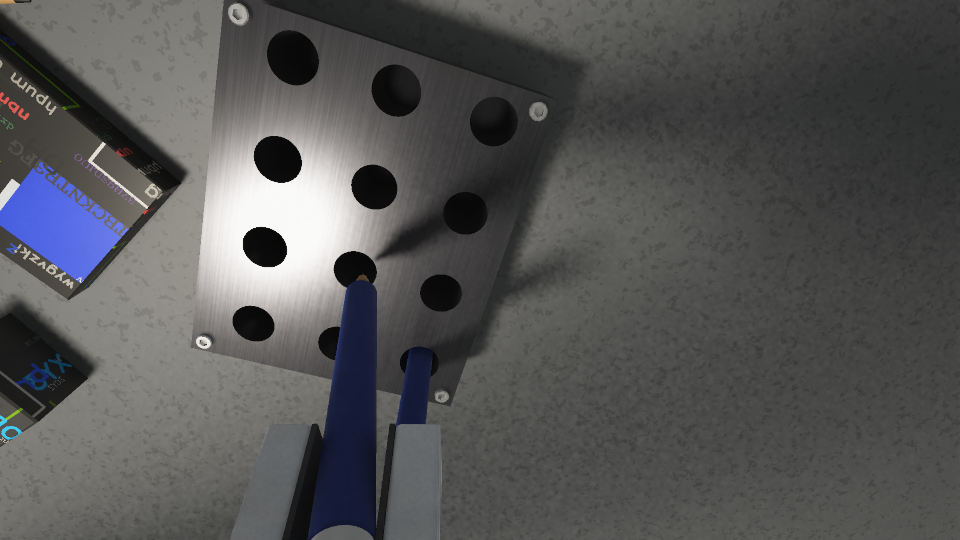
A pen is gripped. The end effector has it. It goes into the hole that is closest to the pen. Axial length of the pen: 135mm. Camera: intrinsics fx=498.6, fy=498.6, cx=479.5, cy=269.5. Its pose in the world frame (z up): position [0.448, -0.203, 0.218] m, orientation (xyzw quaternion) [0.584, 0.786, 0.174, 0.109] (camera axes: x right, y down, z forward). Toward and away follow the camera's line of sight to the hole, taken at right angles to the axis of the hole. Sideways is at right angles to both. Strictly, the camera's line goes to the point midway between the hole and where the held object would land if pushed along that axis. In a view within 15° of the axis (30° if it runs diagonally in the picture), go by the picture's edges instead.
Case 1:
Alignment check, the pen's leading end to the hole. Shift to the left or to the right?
Left

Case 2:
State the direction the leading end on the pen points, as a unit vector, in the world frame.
[0.09, -0.14, -0.99]

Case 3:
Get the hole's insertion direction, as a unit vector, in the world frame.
[0.00, 0.00, -1.00]

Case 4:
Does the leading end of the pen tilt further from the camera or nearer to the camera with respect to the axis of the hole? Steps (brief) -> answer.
Leading end at (363, 273)
50 mm back along its center line: (358, 335)
If it were straight, that would be at (331, 343)
The difference has a component of 16.7 px nearer to the camera
At about 2.93 px/mm, that's 16.7 / 2.93 = 5.7 mm
Its tail end leans asin(5.7 / 50) = 7° that way, so its leading end points further from the camera
Answer: Further

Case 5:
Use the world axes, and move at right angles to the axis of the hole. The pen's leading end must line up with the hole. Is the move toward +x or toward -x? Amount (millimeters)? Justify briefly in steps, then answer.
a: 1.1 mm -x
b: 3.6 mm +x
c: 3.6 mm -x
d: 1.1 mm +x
Move to the right ≈ -3.2 mm, along [0.18, 0.98, 0.00]
Move further from the camera ≈ 4.3 mm, along [0.98, -0.18, 0.00]
x: -3.2 × 0.18 + 4.3 × 0.98 = 3.6 mm
Answer: b

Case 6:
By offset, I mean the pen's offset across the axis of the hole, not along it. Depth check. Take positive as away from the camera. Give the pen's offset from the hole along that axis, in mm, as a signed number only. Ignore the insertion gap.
-4.3

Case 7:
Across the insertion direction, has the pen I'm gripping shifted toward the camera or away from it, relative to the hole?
It has shifted toward the camera.

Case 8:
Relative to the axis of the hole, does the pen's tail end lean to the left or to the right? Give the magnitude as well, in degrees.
7° right

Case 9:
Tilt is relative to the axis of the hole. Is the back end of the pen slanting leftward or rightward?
It slants rightward.

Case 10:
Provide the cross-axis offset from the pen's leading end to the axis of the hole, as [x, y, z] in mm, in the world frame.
[3.7, -3.9, 0.0]

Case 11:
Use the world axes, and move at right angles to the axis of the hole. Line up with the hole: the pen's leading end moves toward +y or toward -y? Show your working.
Move to the right ≈ -3.2 mm, along [0.18, 0.98, 0.00]
Move further from the camera ≈ 4.3 mm, along [0.98, -0.18, 0.00]
y: -3.2 × 0.98 + 4.3 × -0.18 = -3.9 mm
Answer: -y
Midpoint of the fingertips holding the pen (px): (360, 449)
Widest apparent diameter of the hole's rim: 44 px
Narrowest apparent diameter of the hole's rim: 38 px
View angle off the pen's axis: 21°
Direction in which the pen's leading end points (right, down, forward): [-0.19, -0.35, 0.92]
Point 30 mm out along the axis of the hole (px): (338, 306)
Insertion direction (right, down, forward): [-0.03, -0.40, 0.92]

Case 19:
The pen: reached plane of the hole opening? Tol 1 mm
No
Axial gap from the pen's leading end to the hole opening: 8.2 mm
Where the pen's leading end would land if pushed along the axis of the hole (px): (366, 265)
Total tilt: 9°
